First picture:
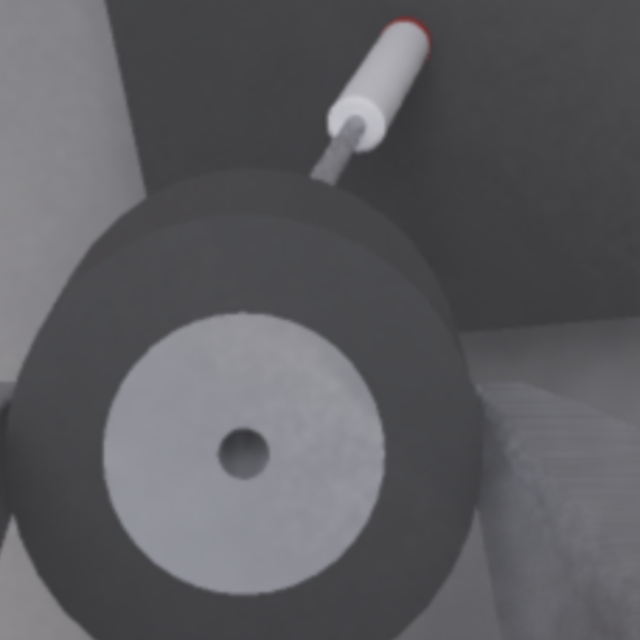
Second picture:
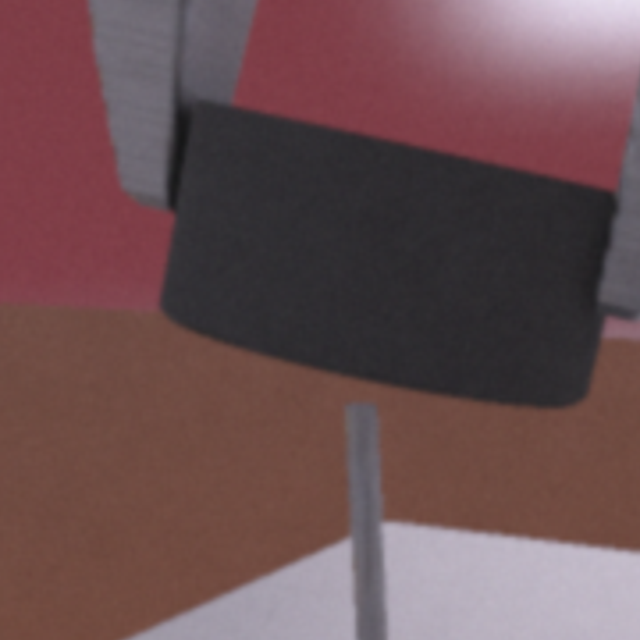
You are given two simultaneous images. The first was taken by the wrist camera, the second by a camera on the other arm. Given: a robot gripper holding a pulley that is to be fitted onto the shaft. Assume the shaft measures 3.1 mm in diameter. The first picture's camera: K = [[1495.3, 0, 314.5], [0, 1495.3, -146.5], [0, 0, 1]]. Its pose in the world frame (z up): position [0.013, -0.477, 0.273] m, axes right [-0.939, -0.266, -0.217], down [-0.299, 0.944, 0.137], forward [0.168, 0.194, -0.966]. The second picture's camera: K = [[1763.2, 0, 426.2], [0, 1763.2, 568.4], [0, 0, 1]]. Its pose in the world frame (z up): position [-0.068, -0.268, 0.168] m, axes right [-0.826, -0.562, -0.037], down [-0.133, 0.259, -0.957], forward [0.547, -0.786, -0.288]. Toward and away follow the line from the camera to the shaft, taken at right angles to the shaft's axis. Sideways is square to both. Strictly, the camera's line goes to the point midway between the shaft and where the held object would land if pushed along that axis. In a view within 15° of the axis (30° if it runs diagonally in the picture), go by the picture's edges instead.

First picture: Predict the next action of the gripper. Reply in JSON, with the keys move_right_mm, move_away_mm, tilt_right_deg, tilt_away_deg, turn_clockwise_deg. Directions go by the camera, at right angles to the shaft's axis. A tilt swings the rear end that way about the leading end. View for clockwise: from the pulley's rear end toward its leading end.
{"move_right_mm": -4.0, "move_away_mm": -1.6, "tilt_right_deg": -7, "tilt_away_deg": 13, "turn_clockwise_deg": 0}
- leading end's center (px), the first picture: [253, 374]
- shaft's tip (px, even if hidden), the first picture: [240, 314]
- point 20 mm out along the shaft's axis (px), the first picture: [180, 413]
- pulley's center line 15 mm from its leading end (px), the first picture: [246, 434]
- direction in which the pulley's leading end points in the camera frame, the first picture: [0.00, 0.00, 1.00]
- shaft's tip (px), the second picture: [360, 406]
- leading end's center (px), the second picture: [373, 356]
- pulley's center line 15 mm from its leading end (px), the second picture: [407, 194]
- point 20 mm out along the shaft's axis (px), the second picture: [350, 193]
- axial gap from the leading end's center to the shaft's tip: 5.5 mm
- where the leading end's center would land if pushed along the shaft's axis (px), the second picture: [375, 414]
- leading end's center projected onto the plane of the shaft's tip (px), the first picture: [267, 348]
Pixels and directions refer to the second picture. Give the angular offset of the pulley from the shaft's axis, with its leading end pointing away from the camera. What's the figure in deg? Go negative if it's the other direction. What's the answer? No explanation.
-3
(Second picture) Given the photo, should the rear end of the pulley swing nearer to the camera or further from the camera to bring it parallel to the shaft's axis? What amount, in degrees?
nearer, 3°
